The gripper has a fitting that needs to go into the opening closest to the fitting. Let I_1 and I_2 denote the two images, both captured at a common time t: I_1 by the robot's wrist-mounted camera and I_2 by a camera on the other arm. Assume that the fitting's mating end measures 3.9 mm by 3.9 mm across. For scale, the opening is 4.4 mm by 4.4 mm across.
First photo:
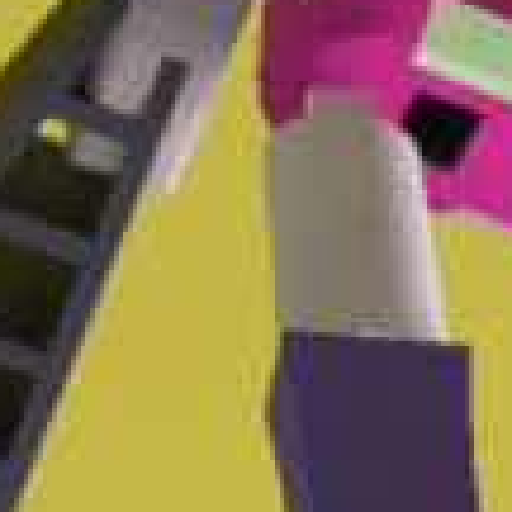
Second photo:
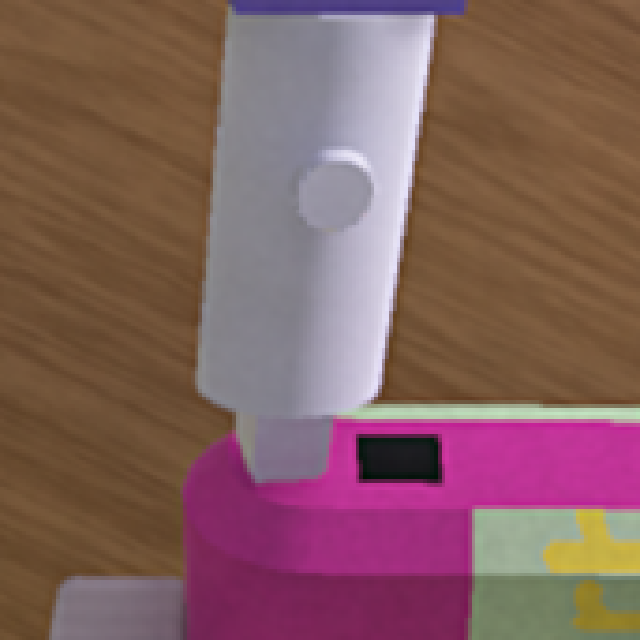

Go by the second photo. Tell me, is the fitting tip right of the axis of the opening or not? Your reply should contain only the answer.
no

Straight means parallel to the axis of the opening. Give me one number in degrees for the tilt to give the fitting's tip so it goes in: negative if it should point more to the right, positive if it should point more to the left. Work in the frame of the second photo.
-5.4°

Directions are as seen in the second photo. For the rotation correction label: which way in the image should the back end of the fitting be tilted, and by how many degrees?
Left, 5.4°

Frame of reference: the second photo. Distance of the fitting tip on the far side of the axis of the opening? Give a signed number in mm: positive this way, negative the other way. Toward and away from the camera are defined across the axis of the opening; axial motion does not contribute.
-1.1

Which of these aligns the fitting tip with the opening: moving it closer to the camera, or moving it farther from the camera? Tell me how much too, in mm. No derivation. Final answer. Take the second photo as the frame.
farther, 1.1 mm

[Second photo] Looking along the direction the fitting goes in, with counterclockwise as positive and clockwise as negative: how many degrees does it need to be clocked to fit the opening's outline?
-13.3°

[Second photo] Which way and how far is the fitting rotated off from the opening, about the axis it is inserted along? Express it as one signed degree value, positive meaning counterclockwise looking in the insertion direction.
+13.3°

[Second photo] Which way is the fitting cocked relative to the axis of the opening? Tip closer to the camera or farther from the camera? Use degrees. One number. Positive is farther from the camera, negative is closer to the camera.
-0.8
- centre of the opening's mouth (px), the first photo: (435, 131)
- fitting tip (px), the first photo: (334, 111)
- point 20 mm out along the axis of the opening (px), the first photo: (436, 334)
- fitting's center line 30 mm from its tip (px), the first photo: (373, 440)
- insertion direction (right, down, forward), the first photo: [0.09, -0.73, 0.68]
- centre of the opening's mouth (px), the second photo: (399, 458)
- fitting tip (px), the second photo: (278, 462)
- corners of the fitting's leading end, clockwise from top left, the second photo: (242, 446), (301, 443), (316, 479), (255, 482)
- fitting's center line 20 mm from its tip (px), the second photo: (322, 94)
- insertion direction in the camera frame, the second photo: [-0.01, 0.75, 0.67]
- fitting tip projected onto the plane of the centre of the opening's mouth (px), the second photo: (278, 467)
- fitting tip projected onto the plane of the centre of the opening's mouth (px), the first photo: (334, 108)
